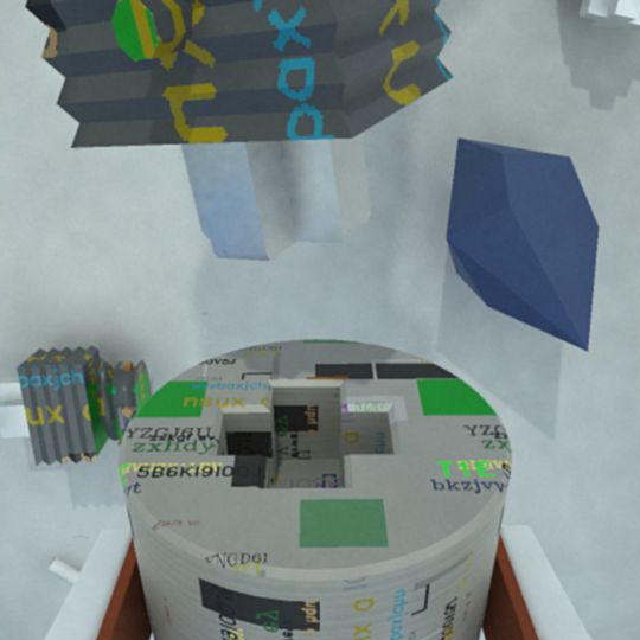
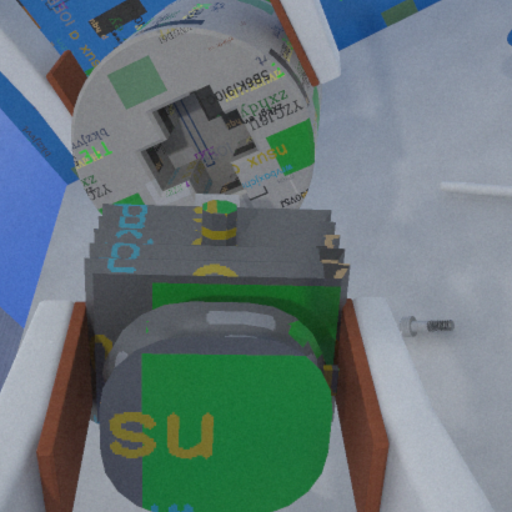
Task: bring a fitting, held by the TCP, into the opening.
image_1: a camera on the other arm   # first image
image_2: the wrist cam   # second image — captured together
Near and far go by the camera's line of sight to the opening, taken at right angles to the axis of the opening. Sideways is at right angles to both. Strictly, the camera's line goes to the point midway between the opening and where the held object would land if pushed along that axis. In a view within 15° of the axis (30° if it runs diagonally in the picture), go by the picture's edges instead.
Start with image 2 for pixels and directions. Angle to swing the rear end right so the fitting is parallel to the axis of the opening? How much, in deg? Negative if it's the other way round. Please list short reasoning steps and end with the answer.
Tip at (215, 244)
50 mm back along its center line: (216, 372)
If it were straight, that would be at (169, 377)
The difference has a component of 40.7 px right
At about 5.89 px/mm, that's 40.7 / 5.89 = 6.9 mm
Its rear end leans asin(6.9 / 50) = 8° that way, so its tip points left
Answer: -8
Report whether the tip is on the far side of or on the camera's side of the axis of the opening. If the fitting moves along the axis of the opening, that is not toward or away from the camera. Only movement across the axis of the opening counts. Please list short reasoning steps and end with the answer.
Image 2: tip at (215, 244), opening at (198, 152)
Image 1: tip at (286, 230), opening at (305, 428)
Let g be the gap along the axis, d the offset away from image 2's camera, and s the offset to the right in image 2
s ≈ 12.4 mm
In image 2 it looks 16.8 mm out along the axis: 0.39 g + 0.92 d - 0.07 s = 16.8
In image 1 it looks 31.3 mm out along the axis: 0.81 g + 0.38 d + 0.45 s = 31.3
Solving: g = 28.4 mm, d = 7.2 mm
Answer: Far side
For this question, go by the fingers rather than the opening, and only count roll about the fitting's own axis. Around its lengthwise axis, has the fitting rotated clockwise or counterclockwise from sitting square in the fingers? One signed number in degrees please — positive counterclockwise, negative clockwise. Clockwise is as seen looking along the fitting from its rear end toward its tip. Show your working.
Across its tip, its midline runs from (161, 243) to (268, 245)
Square in the fingers, that would run from (161, 244) to (268, 244)
So it's rolled about 2° clockwise
Answer: -2
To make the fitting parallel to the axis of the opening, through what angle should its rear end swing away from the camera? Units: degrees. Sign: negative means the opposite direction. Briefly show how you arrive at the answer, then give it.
Tip at (215, 244)
50 mm back along its center line: (216, 372)
If it were straight, that would be at (169, 377)
The difference has a component of 19.0 px towards the camera
At about 4.82 px/mm, that's 19.0 / 4.82 = 3.9 mm
Its rear end leans asin(3.9 / 50) = 4° that way, so its tip points away from the camera
Answer: 4
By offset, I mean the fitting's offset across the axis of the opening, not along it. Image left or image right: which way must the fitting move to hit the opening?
Image left
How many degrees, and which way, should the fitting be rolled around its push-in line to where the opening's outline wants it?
29° counterclockwise.
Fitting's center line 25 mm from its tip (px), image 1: (254, 55)
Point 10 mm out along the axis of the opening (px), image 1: (304, 376)
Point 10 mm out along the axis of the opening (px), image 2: (190, 166)
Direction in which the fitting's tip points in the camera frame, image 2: [-0.06, -0.39, 0.92]
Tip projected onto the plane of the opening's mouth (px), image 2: (232, 195)
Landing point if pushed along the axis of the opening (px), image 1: (290, 382)
